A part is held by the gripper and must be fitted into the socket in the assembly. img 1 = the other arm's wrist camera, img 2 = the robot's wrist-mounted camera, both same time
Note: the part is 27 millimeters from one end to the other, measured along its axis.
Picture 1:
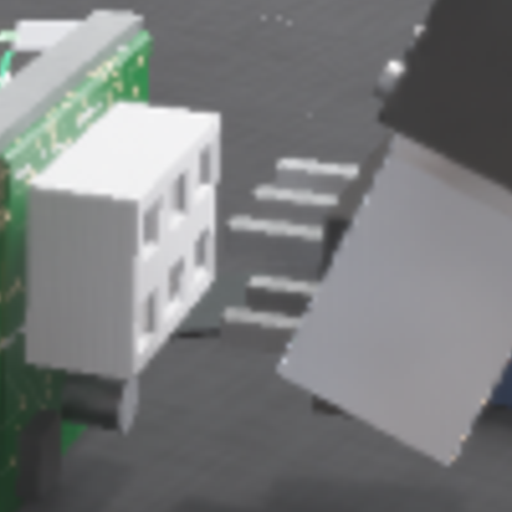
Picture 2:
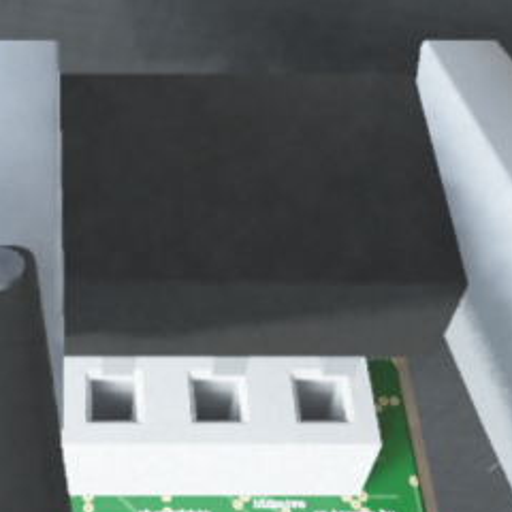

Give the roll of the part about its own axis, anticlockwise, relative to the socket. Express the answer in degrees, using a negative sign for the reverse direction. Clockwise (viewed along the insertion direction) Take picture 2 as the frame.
0

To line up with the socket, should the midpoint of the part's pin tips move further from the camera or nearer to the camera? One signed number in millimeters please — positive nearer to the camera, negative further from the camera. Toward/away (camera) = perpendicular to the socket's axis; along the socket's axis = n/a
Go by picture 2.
-0.6

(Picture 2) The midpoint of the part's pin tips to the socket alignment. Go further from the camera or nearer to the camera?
Further

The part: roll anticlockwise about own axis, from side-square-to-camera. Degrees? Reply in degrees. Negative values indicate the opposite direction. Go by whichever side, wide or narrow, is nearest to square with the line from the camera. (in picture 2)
15
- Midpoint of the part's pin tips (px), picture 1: (252, 248)
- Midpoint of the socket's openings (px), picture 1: (177, 243)
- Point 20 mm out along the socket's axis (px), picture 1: (330, 265)
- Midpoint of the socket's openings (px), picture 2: (213, 349)
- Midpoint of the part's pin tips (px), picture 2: (221, 312)
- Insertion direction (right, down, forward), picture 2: [0.00, 0.67, 0.74]
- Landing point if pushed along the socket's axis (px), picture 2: (213, 354)
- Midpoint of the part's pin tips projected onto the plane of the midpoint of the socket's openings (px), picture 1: (177, 238)
